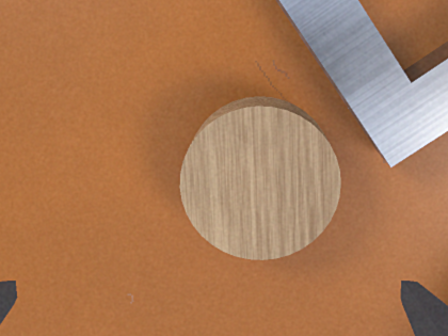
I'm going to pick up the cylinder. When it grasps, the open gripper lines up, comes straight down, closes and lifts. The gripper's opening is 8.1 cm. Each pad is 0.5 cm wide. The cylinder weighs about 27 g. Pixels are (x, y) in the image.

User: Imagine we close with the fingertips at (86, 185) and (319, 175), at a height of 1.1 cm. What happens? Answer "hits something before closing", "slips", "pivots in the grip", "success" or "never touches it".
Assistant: hits something before closing
